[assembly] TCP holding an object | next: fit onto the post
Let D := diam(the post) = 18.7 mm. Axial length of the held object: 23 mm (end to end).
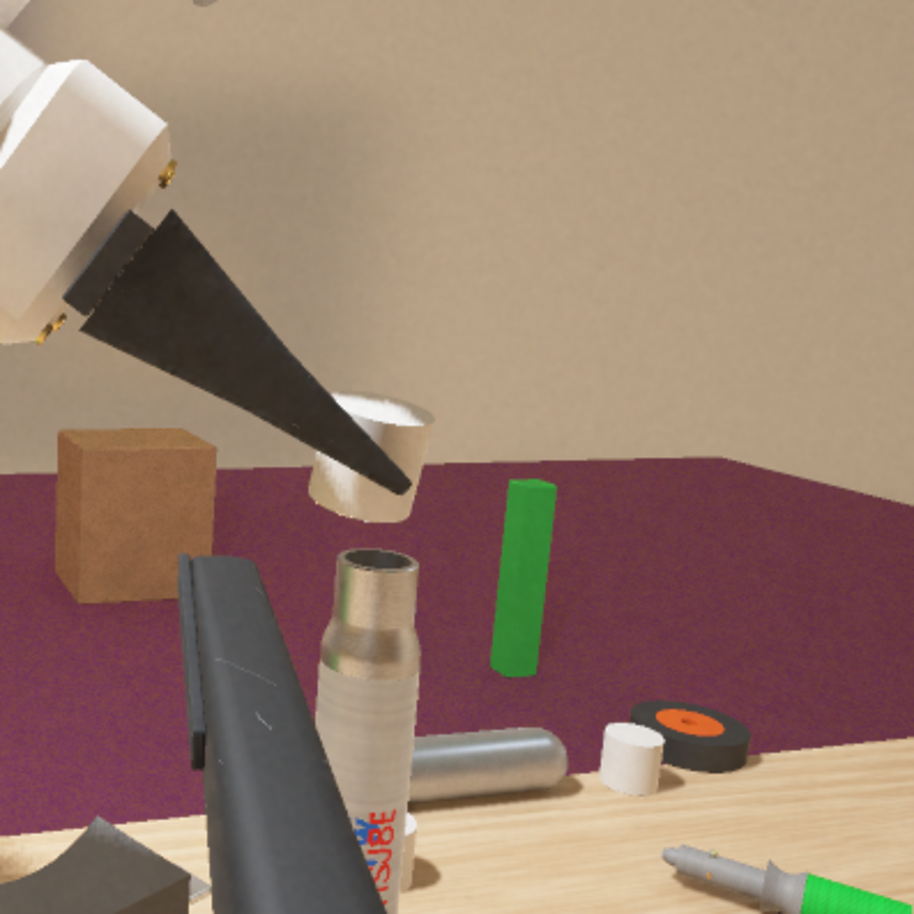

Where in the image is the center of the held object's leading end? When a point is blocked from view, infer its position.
(358, 502)
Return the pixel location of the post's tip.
(377, 559)
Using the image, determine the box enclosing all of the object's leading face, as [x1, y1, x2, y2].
[308, 482, 409, 523]
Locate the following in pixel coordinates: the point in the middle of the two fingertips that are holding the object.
(390, 472)
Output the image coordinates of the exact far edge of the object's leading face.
(361, 486)
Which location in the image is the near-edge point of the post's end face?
(377, 570)
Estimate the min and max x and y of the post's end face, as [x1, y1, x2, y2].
[337, 548, 419, 571]
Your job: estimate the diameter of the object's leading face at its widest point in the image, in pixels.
104
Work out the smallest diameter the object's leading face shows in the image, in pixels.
34
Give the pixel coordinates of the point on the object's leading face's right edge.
(409, 513)
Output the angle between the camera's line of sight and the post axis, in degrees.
74
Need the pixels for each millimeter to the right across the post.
4.4
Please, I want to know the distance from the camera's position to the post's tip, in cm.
26.7 cm
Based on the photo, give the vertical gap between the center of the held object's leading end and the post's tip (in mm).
13.6
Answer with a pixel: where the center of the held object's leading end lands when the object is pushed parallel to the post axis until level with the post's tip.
(353, 558)
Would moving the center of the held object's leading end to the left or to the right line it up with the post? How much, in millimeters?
5.4 mm right
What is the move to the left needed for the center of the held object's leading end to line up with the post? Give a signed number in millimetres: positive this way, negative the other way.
-5.4
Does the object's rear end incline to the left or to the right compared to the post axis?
Right
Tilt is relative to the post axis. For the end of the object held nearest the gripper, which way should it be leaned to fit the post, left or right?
left
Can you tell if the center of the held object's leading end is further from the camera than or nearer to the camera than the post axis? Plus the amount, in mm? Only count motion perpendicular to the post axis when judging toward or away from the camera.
1.6 mm nearer
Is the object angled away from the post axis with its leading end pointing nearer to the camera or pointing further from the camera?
Further
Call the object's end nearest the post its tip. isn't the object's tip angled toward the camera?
no
